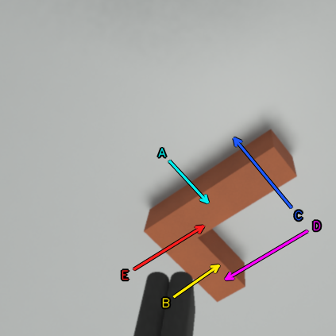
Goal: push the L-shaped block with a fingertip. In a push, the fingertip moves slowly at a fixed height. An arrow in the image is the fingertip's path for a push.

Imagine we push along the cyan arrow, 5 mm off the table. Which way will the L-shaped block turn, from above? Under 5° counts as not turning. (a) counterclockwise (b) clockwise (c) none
c
